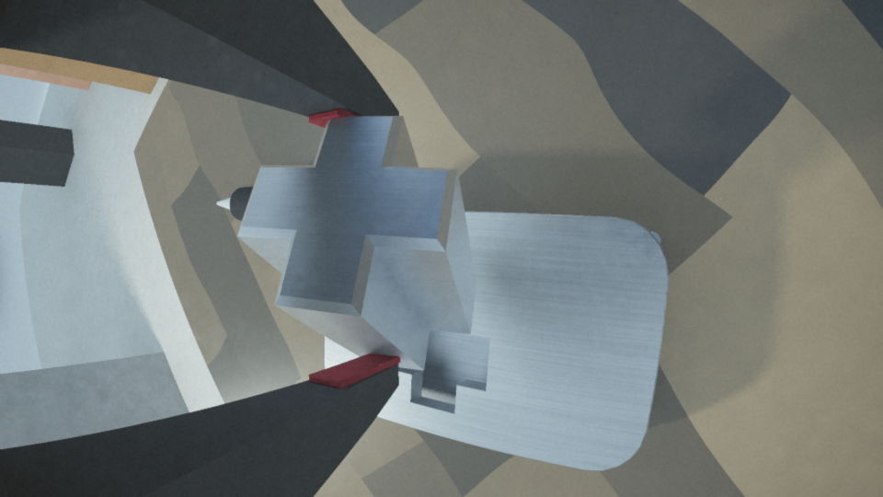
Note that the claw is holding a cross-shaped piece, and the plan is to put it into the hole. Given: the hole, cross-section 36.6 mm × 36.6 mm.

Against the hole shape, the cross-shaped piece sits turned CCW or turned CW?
CCW

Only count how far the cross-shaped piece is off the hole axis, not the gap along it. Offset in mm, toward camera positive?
14.2 mm

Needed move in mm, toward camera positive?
-14.2 mm

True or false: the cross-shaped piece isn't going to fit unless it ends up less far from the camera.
False

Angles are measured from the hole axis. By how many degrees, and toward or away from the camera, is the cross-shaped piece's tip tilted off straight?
27 degrees, away from the camera.

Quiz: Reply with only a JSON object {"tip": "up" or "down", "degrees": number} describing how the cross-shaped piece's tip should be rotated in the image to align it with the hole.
{"tip": "up", "degrees": 15}

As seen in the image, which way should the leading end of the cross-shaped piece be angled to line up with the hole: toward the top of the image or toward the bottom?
top

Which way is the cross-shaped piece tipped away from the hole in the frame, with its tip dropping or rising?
dropping

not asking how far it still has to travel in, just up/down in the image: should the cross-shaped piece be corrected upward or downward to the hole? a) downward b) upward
a

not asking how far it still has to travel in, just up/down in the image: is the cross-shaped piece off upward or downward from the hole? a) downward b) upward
b

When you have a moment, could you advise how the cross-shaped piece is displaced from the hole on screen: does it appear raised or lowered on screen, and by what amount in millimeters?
Raised, 16.1 mm
